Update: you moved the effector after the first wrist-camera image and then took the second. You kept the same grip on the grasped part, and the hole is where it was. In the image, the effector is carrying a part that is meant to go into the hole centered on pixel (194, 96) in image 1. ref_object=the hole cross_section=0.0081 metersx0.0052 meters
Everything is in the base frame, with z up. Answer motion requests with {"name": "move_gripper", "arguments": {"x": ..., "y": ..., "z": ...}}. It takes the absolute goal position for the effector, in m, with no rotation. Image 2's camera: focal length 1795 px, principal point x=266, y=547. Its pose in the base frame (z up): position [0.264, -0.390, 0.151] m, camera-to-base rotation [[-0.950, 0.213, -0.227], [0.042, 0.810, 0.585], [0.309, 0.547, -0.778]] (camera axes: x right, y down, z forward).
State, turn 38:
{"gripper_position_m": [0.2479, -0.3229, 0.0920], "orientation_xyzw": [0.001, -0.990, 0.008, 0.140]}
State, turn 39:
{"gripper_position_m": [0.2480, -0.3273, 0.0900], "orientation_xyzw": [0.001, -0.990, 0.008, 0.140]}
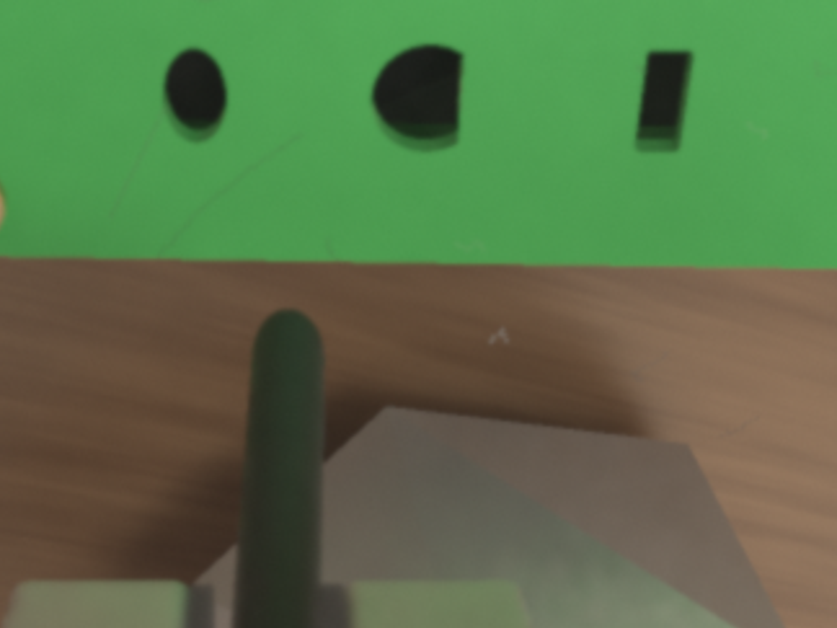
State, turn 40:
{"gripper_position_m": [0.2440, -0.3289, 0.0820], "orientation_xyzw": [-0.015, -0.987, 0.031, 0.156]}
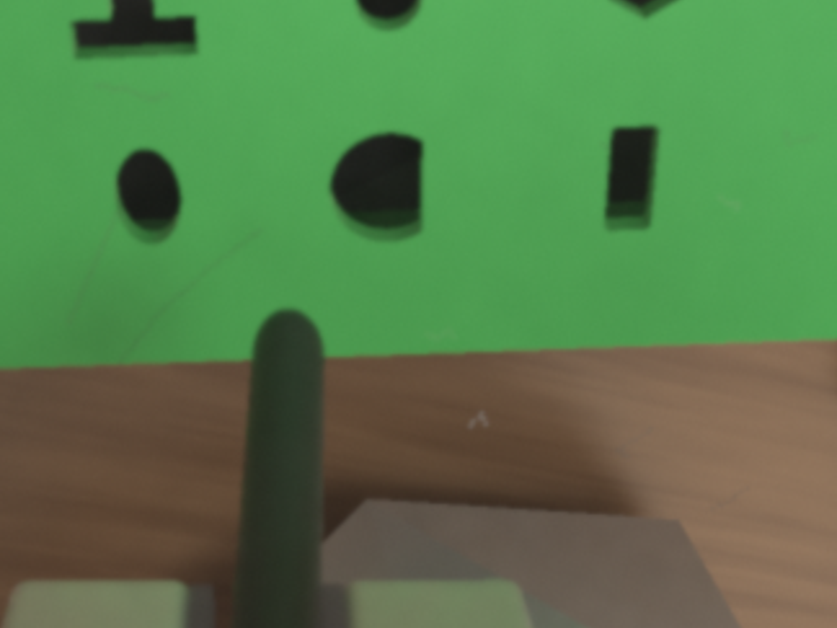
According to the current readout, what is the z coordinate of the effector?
0.0820
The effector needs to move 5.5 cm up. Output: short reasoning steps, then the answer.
Now at [0.2440, -0.3289, 0.0820]
Move by [0.0000, 0.0000, 0.0550]
x: 0.2440 + 0.0000 = 0.2440
y: -0.3289 + 0.0000 = -0.3289
z: 0.0820 + 0.0550 = 0.1370
Final answer: {"name": "move_gripper", "arguments": {"x": 0.2440, "y": -0.3289, "z": 0.1370}}
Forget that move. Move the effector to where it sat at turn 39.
{"name": "move_gripper", "arguments": {"x": 0.2480, "y": -0.3273, "z": 0.0900}}
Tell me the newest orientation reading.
[-0.015, -0.987, 0.031, 0.156]
